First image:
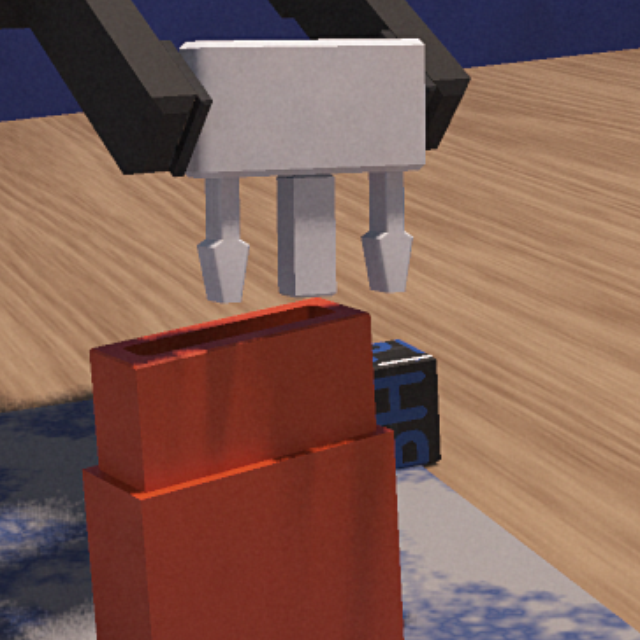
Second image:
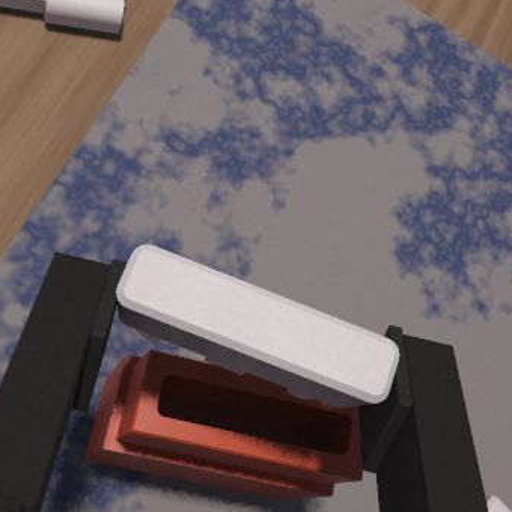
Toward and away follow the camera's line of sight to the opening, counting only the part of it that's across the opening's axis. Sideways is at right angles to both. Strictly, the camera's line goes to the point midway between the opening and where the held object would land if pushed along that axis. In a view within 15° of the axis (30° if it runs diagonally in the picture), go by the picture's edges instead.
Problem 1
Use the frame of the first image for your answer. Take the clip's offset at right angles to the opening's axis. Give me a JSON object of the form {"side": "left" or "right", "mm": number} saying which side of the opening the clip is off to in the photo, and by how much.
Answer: {"side": "right", "mm": 12.2}
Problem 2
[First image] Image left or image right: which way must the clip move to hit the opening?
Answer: Image left
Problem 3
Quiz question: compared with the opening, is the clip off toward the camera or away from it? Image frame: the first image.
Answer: Toward it
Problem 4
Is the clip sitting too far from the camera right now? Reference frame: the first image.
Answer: No
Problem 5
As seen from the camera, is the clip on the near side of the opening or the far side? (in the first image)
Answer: near
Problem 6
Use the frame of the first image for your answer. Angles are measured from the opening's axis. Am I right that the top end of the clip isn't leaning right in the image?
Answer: No
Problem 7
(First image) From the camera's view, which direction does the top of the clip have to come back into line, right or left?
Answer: Left
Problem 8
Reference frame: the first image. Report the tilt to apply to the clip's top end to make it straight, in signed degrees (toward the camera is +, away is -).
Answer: +8°
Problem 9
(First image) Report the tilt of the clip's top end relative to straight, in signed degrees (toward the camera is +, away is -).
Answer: -8°
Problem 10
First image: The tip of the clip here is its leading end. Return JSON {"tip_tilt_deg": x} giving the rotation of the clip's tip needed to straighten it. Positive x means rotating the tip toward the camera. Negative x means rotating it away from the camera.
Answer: {"tip_tilt_deg": -8}
